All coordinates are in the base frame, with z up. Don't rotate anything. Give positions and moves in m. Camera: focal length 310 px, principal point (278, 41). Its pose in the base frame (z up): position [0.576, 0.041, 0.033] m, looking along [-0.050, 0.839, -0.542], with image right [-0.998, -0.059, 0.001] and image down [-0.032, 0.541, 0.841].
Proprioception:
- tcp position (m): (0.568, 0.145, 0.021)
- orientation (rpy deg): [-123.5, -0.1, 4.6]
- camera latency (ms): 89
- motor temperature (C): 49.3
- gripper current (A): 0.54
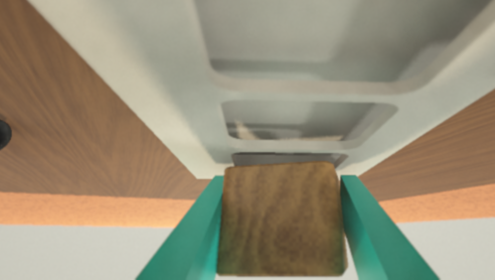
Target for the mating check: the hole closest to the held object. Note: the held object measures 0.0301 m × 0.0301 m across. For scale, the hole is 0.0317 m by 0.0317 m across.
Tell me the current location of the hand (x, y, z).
(0.568, 0.145, 0.021)
